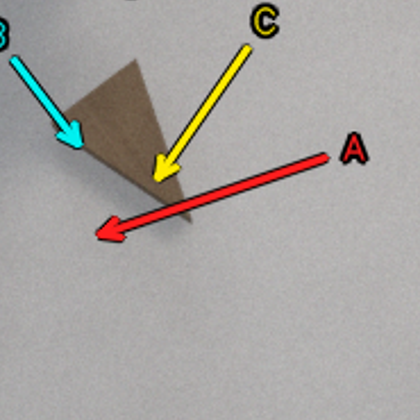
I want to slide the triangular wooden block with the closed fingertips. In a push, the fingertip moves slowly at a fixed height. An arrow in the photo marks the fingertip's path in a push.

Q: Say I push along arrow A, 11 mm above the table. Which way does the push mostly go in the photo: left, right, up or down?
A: left

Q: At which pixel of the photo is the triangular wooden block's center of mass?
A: [127, 137]

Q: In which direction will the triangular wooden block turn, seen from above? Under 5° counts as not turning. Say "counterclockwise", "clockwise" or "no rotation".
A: clockwise
